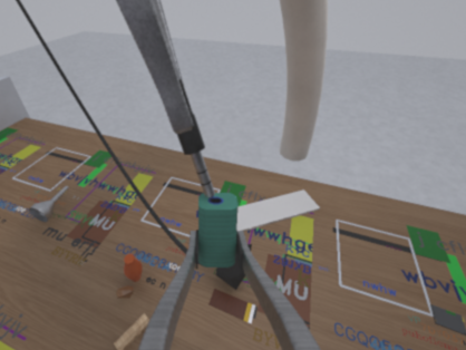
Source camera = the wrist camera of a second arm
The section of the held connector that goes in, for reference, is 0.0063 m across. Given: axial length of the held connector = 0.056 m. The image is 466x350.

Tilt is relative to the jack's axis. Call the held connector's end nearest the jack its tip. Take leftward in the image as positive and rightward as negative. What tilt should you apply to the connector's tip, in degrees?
18.0°
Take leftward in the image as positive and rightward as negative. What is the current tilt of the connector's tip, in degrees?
-18.0°
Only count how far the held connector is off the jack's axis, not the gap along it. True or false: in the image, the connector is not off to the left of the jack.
False
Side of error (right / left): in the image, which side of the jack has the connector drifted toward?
Left
